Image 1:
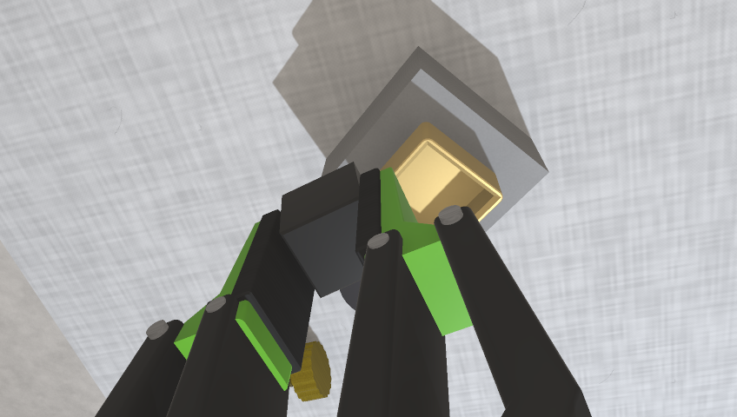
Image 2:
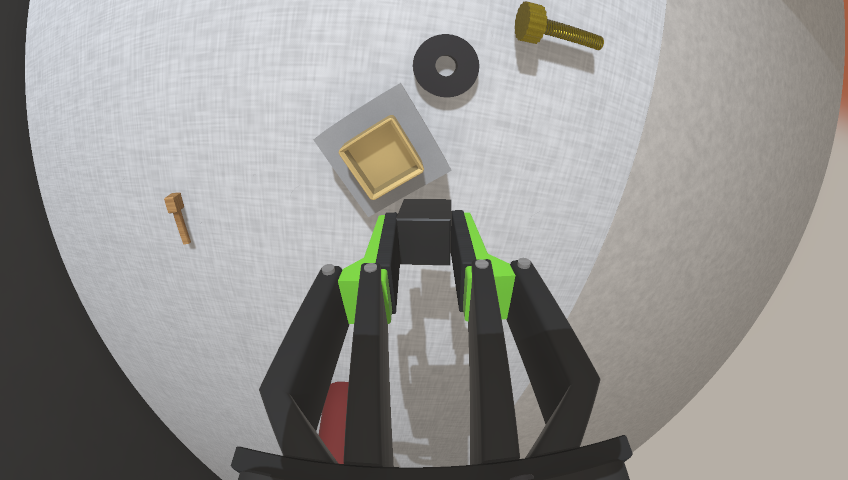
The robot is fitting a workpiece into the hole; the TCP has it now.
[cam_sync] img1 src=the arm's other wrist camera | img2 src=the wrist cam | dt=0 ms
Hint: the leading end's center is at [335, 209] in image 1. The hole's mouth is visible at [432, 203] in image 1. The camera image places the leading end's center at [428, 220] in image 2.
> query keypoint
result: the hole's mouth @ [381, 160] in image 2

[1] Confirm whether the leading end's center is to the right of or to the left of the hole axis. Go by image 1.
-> Left
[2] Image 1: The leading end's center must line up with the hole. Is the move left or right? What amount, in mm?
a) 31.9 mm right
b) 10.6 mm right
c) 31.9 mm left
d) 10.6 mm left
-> a
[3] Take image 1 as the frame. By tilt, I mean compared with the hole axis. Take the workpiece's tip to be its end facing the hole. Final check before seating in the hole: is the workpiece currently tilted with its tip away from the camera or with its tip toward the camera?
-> It is tilted with its tip 3° away from the camera.
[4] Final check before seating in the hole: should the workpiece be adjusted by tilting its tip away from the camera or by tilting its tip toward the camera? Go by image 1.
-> It should be adjusted by tilting its tip 3° toward the camera.
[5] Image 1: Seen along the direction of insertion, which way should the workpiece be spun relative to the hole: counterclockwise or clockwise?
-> It should be spun counterclockwise.
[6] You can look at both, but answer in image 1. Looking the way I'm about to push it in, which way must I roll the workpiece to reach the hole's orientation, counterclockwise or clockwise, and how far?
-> Counterclockwise, 28°.
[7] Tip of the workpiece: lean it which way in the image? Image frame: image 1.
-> Right
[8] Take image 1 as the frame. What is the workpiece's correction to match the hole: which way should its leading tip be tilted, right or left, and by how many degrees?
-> Right, 9 degrees
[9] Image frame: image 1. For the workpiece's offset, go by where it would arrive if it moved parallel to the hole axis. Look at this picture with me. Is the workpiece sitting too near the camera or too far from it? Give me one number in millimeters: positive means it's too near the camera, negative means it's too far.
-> +12.3 mm
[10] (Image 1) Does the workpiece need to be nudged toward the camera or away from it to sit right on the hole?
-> Away from it
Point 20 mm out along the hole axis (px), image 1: [435, 232]
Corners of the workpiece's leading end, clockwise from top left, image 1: [285, 195], [352, 163], [382, 222], [319, 251]
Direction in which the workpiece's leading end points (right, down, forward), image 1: [-0.11, -0.44, 0.89]
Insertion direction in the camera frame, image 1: [0.05, -0.49, 0.87]
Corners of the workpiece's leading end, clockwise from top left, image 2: [405, 199], [450, 200], [449, 239], [407, 238]
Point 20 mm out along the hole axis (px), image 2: [379, 171]
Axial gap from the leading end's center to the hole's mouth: 28.9 mm
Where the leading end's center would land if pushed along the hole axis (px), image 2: [424, 198]
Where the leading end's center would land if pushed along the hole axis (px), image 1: [343, 168]
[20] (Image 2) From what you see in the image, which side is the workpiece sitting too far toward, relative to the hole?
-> The right
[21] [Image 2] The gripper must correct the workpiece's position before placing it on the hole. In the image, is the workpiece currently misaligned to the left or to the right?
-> To the right
